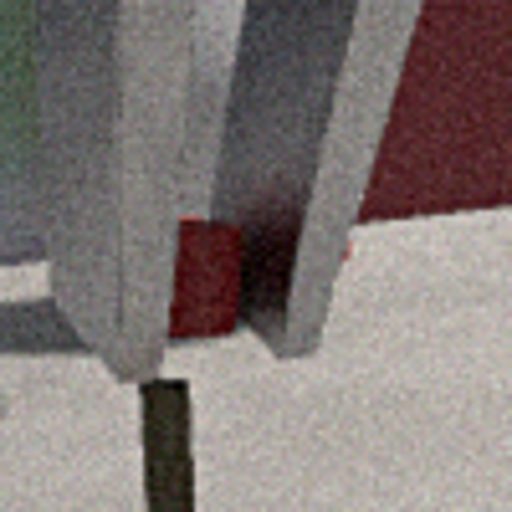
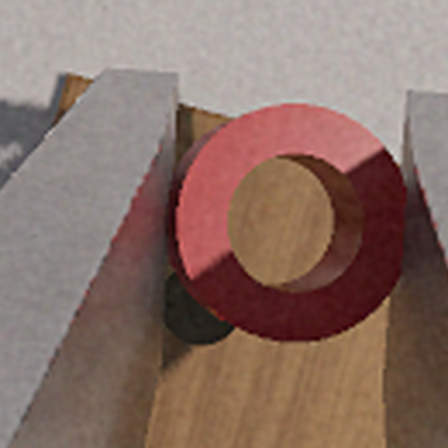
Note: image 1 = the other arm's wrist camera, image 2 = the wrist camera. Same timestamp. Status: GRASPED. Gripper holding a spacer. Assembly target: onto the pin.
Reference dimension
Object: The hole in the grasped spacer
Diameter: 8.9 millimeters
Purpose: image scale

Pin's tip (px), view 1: (164, 384)
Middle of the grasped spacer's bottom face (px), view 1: (173, 328)
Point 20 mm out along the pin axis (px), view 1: (156, 217)
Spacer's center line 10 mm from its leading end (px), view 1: (179, 247)
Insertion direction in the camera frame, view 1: [0.02, 0.97, 0.25]
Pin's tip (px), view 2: (201, 303)
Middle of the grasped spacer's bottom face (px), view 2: (270, 220)
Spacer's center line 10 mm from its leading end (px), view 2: (289, 222)
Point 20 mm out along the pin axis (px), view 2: (189, 314)
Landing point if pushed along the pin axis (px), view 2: (271, 220)
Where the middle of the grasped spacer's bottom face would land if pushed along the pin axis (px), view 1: (175, 369)

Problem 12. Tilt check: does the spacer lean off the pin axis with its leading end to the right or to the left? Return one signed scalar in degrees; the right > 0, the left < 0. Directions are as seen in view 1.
-7

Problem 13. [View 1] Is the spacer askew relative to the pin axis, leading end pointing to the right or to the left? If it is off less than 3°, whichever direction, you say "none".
Left

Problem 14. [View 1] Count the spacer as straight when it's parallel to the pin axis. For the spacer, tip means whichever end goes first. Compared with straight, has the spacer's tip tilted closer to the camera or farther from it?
Closer to the camera.

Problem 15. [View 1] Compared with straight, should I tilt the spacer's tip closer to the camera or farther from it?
Farther from the camera.

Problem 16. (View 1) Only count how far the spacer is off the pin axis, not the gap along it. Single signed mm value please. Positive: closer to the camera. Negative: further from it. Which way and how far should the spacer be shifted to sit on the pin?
7.6

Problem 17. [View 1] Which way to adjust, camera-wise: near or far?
Near.
